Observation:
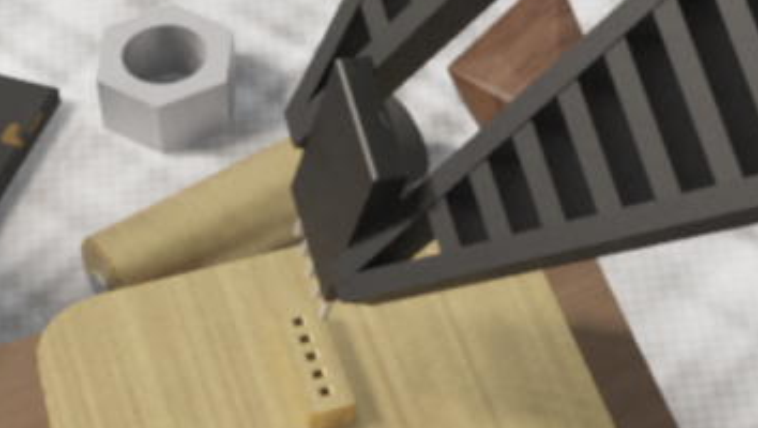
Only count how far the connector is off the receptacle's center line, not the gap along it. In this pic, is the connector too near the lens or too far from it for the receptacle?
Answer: Too far
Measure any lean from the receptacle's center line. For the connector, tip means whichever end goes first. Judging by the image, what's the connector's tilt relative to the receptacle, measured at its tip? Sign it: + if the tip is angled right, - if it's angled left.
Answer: -13°
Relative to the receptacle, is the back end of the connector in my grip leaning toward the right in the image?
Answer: Yes
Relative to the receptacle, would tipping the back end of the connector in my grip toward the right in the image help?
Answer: No
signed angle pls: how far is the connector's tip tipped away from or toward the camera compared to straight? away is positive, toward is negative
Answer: +13°
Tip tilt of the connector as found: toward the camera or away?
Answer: As found, the tip is tilted 13° away from the camera.
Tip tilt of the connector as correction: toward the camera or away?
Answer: As correction, the tip should be tilted 13° toward the camera.
